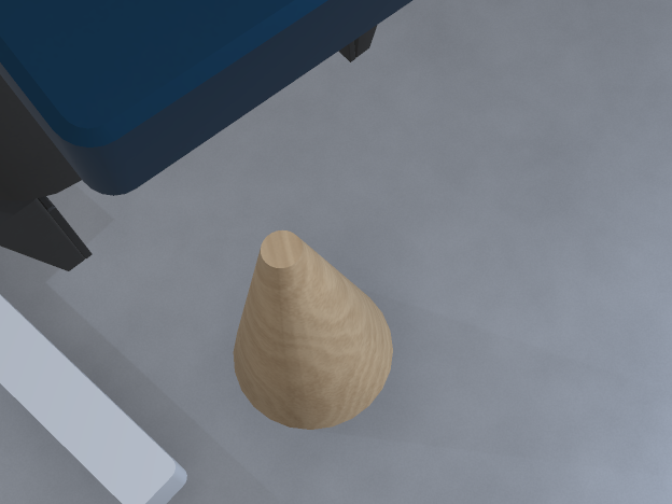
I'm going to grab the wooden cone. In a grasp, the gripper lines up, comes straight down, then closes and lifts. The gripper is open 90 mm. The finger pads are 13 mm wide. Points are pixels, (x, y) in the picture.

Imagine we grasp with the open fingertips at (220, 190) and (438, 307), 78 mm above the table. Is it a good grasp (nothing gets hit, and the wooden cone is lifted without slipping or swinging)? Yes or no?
No
